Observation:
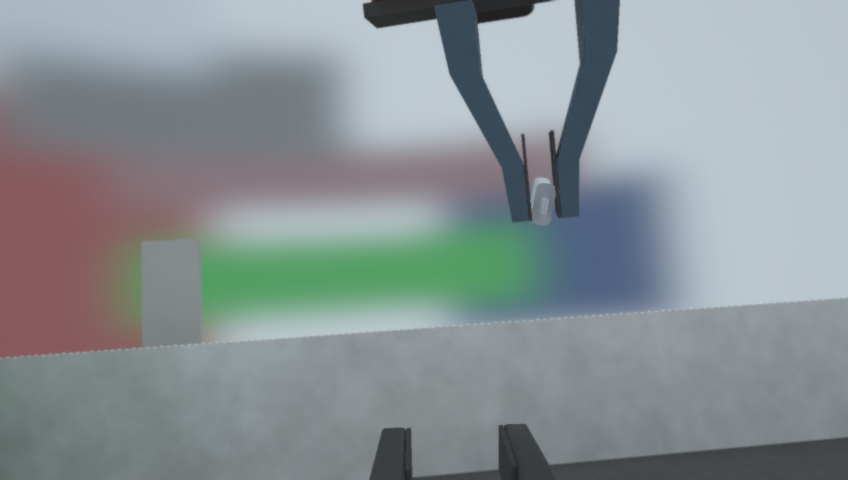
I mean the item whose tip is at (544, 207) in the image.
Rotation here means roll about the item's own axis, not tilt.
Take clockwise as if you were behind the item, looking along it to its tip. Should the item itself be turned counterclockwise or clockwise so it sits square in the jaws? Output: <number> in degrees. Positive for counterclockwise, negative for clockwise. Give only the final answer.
-16
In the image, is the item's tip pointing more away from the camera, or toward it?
Toward
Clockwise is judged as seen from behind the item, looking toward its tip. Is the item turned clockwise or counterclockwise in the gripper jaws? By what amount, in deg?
Counterclockwise, 16°
